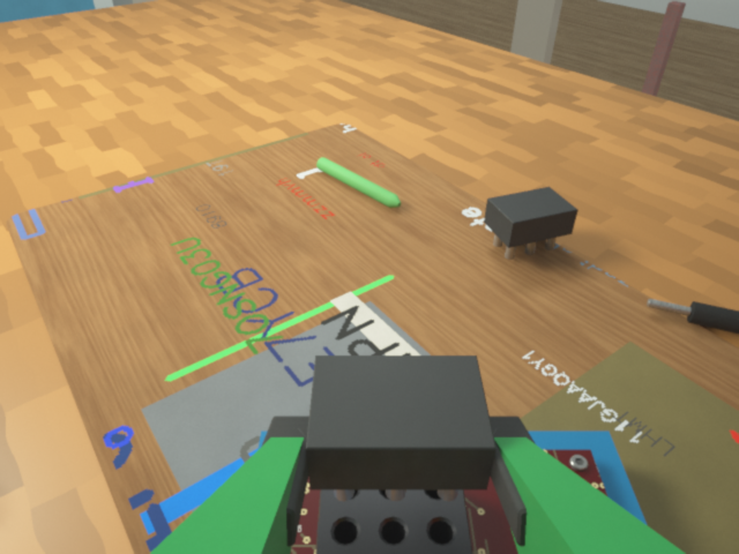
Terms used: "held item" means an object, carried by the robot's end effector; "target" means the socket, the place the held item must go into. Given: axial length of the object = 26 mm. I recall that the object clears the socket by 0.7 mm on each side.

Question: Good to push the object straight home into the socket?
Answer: Yes. It's lined up and straight, so slide it straight in.
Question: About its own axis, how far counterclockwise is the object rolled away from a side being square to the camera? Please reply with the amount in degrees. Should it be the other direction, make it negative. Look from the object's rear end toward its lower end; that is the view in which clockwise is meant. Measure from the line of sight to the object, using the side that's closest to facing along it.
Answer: 4.5
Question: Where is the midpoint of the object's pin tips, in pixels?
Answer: [394, 468]
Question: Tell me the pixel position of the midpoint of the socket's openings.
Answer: [392, 508]
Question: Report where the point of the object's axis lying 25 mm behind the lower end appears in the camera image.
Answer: [398, 401]
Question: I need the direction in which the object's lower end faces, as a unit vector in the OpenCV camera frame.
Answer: [0.00, 0.79, 0.62]
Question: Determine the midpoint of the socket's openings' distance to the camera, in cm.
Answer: 15.6 cm
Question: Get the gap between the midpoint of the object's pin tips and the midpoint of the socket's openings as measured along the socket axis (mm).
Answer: 17.4 mm
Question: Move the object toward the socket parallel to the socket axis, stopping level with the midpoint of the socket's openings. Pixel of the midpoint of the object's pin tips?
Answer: [393, 507]
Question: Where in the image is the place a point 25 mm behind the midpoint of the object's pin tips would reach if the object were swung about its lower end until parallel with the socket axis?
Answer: [398, 401]
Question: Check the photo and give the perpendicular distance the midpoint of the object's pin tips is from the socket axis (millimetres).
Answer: 0.3 mm
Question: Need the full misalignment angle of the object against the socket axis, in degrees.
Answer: 0.1°
